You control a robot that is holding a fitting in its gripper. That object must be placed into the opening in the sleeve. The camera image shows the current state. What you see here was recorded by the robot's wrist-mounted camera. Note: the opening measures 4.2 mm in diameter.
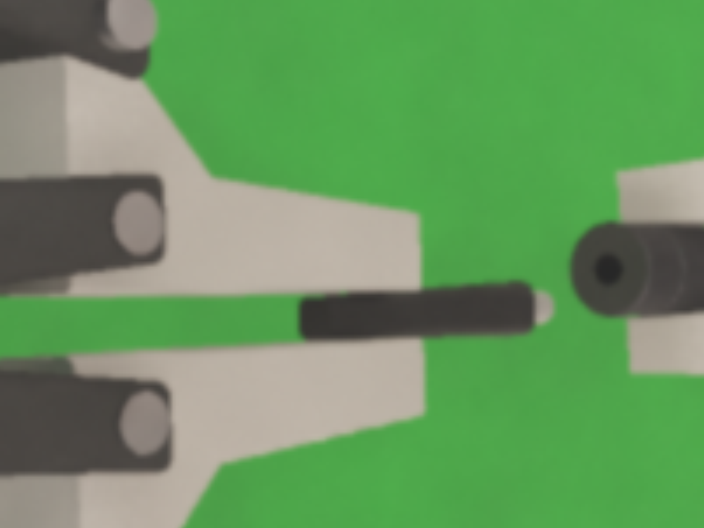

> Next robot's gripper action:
Swing the fitting's back end 10° farther from the camera, pivoting on its tip. Move the fitting 4.5 mm up in the image. Then guide it straight in.
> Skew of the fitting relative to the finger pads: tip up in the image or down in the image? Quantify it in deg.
up, 1°
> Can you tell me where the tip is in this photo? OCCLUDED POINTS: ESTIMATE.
[540, 307]
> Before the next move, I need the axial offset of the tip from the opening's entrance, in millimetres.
15.6 mm
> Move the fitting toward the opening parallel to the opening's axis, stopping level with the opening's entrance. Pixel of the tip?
[610, 305]
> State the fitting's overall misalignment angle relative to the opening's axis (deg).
10°
